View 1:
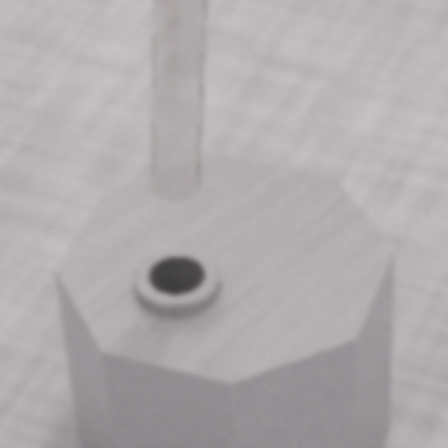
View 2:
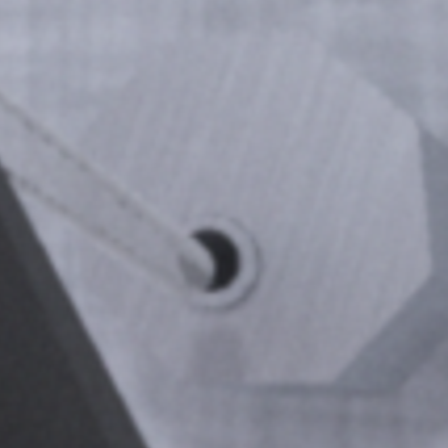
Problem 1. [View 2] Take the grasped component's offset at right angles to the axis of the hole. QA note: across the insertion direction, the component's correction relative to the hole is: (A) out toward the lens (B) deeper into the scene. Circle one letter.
B
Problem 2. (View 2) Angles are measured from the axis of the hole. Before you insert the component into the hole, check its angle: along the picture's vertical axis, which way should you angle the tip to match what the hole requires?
Up
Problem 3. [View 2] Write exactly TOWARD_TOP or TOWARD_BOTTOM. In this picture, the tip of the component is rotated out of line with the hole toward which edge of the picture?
TOWARD_BOTTOM
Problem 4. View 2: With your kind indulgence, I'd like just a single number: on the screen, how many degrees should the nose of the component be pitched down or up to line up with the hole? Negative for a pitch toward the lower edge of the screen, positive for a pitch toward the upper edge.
+5°
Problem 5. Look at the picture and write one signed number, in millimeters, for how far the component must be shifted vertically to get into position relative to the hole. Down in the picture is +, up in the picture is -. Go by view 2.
-2.2 mm
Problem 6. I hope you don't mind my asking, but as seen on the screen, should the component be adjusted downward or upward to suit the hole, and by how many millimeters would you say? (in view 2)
Upward, 2.2 mm
